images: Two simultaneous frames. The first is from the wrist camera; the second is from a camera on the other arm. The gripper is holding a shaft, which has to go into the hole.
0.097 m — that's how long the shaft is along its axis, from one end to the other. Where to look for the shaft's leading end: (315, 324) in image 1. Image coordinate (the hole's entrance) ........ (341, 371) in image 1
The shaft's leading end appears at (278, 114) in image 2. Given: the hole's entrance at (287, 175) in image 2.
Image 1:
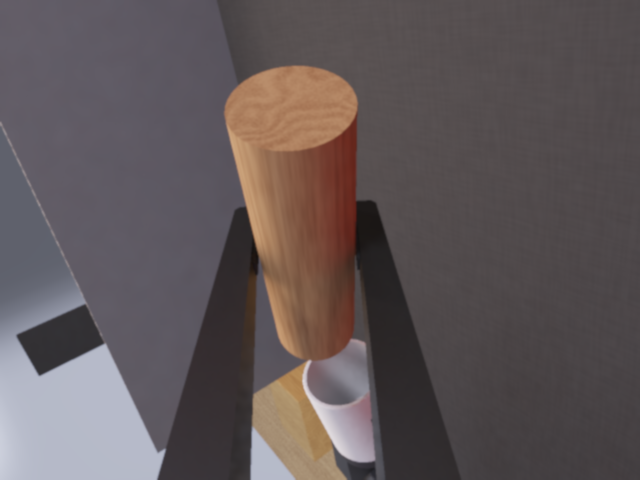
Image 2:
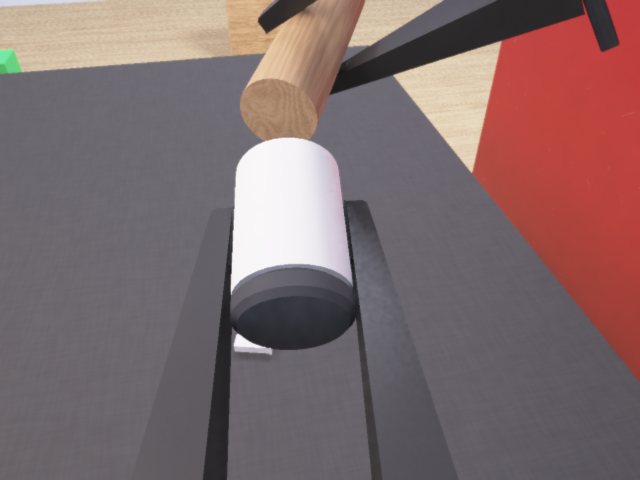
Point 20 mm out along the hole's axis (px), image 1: (327, 341)
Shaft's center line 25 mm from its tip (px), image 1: (311, 287)
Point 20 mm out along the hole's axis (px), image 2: (286, 132)
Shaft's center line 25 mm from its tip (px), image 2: (297, 75)
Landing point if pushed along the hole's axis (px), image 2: (279, 174)
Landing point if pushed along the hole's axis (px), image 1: (336, 369)

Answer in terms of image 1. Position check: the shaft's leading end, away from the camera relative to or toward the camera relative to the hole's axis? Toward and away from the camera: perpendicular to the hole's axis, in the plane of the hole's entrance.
Away

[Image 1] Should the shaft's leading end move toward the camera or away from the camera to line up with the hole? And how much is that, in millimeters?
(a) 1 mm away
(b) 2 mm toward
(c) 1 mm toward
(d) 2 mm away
b

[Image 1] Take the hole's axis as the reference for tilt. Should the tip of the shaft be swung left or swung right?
It should be swung right.

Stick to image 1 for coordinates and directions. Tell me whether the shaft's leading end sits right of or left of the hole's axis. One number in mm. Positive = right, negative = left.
-2

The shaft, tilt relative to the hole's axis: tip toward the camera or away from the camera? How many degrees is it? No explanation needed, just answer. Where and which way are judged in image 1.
15° away
